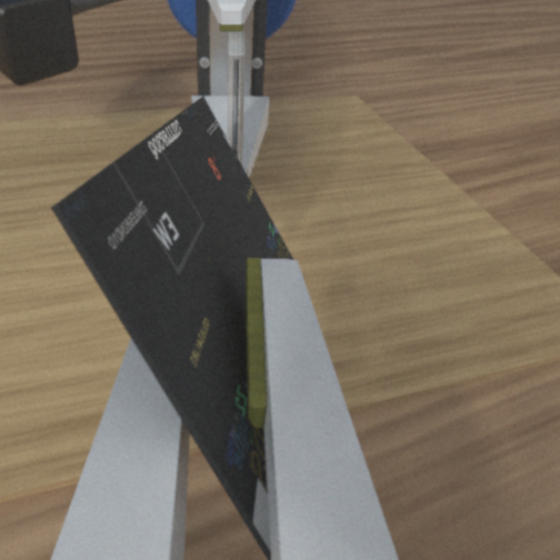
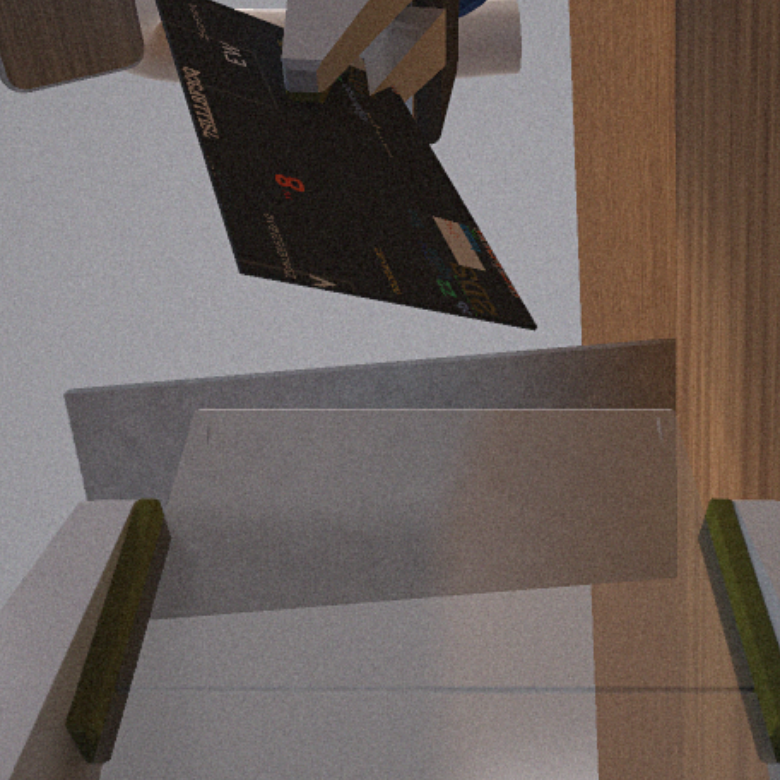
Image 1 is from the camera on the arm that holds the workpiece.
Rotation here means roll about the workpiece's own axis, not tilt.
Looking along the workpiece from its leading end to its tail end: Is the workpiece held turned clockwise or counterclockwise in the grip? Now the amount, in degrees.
29.6 degrees clockwise

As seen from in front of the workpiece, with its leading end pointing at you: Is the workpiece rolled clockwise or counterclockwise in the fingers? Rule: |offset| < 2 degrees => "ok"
clockwise

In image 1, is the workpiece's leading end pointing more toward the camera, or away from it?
away
